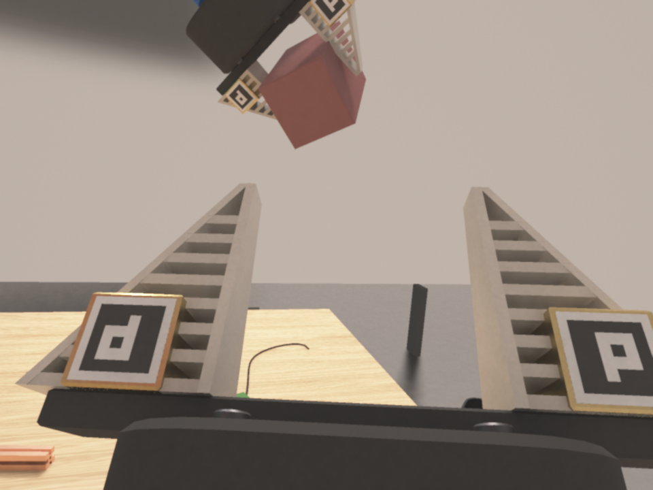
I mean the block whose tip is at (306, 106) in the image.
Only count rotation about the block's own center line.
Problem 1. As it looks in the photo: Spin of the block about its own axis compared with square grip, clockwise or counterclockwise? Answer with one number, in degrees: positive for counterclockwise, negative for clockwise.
-16

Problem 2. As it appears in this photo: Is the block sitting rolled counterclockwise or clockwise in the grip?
Clockwise

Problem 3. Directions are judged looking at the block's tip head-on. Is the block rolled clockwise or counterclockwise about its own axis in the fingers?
Clockwise
